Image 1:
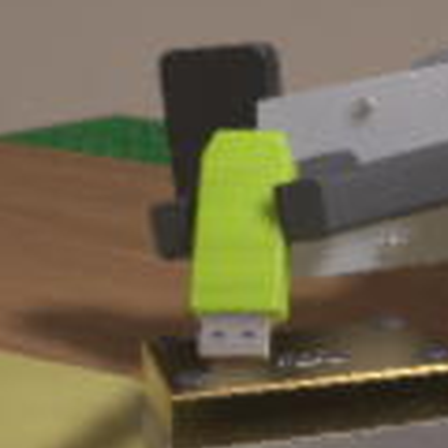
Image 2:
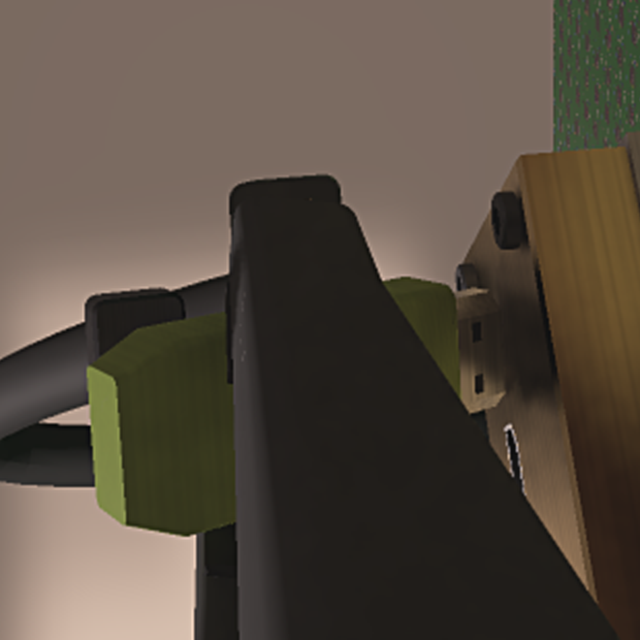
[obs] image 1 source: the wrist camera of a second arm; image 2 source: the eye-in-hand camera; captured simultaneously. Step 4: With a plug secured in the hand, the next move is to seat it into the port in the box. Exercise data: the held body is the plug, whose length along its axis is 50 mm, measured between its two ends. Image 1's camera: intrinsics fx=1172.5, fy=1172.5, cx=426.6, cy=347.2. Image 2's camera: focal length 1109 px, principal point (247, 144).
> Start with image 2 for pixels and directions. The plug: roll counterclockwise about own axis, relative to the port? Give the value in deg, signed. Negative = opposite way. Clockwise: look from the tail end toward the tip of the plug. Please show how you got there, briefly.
Across its tip, its midline runs from (488, 290) to (494, 404)
Matched to the port, that would run from (471, 292) to (512, 404)
So it's rolled about 26° clockwise
Answer: -26

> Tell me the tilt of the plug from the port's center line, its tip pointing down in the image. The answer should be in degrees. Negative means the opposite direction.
-9

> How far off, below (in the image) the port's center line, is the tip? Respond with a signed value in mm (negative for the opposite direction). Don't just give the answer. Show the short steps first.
Tip at (491, 347), port at (519, 492)
Gap along the axis ≈ 1.3 mm
Pushed straight in, it lands at (502, 346)
Its miss has a component of 146.6 px up in the image
Scale that way ≈ 8.76 px/mm
Offset = 146.6 / 8.76 = 16.7 mm
Answer: -16.7

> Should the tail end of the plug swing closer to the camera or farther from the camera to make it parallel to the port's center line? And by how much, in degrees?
Farther, 31 degrees
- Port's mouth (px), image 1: (314, 358)
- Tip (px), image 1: (234, 357)
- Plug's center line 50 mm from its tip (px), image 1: (251, 138)
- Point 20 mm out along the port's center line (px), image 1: (311, 266)
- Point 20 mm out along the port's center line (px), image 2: (348, 505)
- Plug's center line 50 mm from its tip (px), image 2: (109, 443)
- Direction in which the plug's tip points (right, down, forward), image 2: [0.85, -0.09, 0.52]
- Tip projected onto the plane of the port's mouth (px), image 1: (234, 363)

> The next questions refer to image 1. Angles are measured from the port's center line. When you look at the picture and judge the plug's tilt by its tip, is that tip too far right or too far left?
The tip is too far left.

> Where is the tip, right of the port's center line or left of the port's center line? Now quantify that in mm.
Left, 16.7 mm
